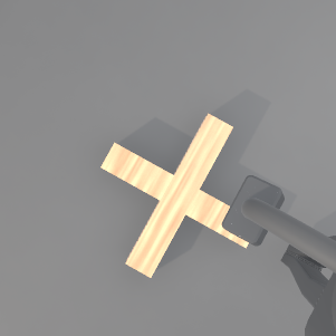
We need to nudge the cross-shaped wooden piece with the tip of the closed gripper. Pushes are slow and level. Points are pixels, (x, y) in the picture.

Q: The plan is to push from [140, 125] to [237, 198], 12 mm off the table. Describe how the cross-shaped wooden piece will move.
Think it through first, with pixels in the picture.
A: In the picture, it goes mostly right.
The center of mass is at [179, 194].
The push's line passes above the center of mass.
Pushing right, above the center of mass, turns it clockwise.
Answer: It slides, and turns clockwise by about 45° (seen from above).
